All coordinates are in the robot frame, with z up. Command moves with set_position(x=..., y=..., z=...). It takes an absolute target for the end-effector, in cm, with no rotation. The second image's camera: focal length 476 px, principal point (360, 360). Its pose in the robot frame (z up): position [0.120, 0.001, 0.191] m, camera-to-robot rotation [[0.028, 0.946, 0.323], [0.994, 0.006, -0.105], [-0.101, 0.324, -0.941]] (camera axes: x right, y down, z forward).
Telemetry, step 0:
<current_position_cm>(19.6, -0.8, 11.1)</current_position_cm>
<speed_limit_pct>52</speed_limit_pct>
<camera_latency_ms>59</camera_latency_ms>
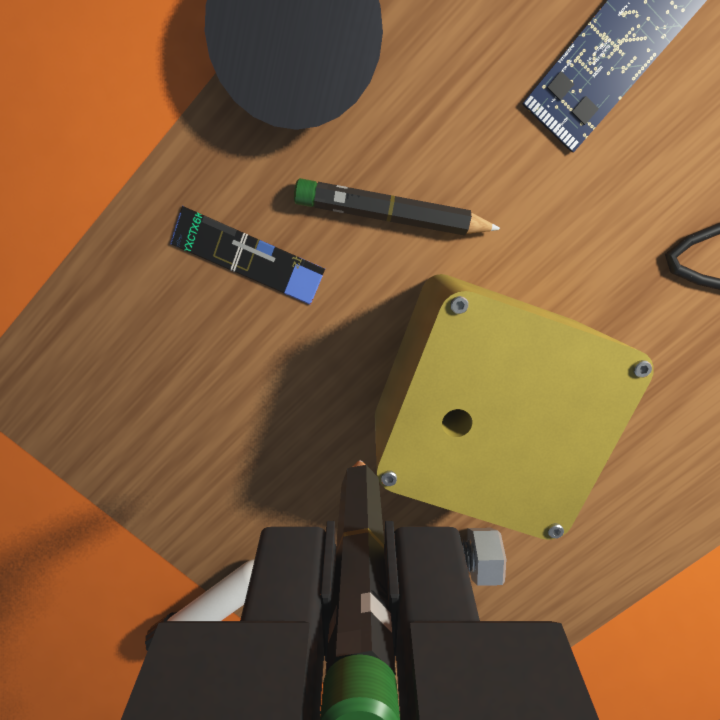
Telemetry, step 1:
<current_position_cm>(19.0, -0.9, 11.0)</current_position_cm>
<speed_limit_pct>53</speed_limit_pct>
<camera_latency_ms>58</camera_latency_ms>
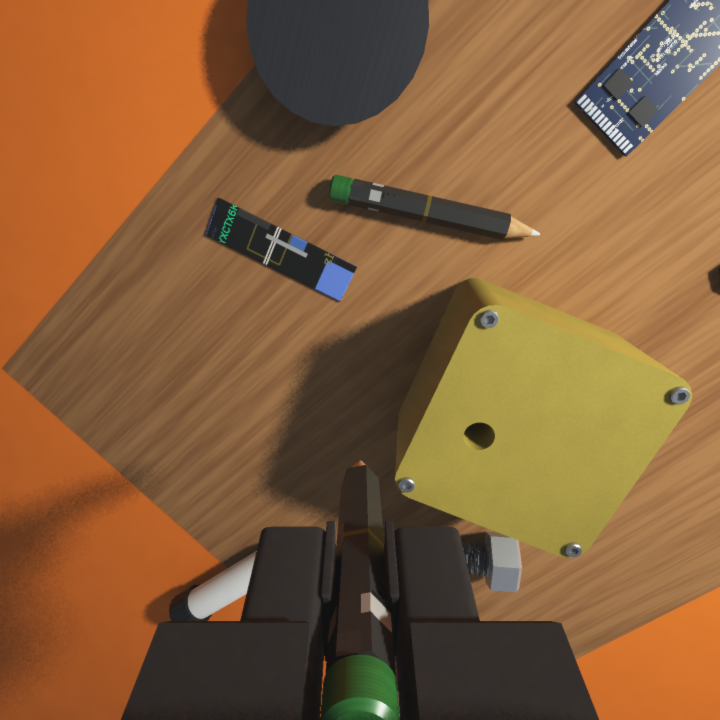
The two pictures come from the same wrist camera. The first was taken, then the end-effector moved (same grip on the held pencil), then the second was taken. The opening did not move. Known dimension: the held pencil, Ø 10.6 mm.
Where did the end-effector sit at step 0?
(19.6, -0.8, 11.1)

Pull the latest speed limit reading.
53%

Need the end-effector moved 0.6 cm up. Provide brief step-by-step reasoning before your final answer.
Now at (19.0, -0.9, 11.0)
Move by (0.0, 0.0, 0.6)
x: 19.0 + 0.0 = 19.0
y: -0.9 + 0.0 = -0.9
z: 11.0 + 0.6 = 11.6
=> set_position(x=19.0, y=-0.9, z=11.6)
